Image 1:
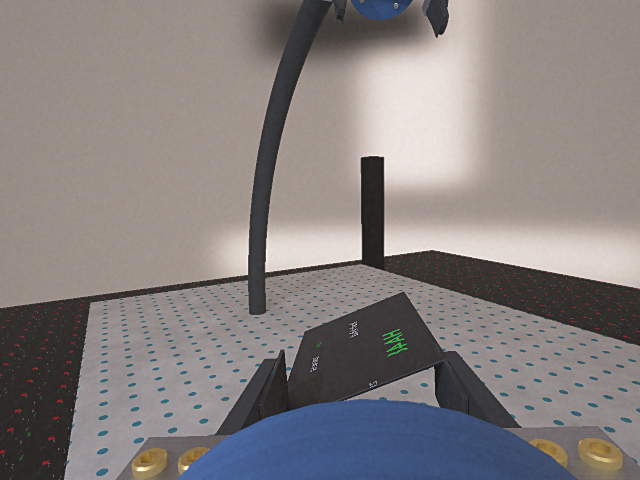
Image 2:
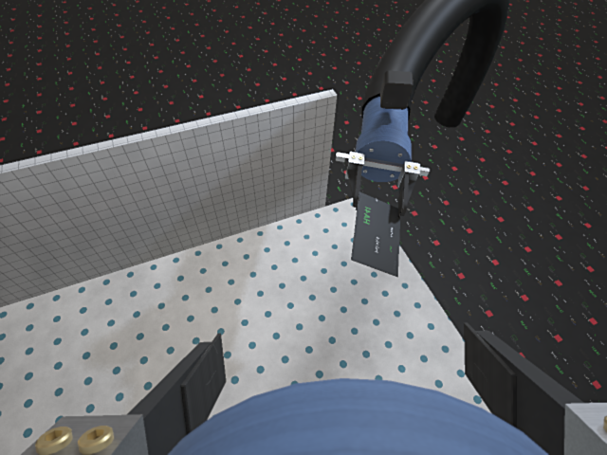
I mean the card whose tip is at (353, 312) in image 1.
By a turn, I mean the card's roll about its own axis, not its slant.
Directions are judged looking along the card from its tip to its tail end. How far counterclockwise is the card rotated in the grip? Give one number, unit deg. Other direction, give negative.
-19.4
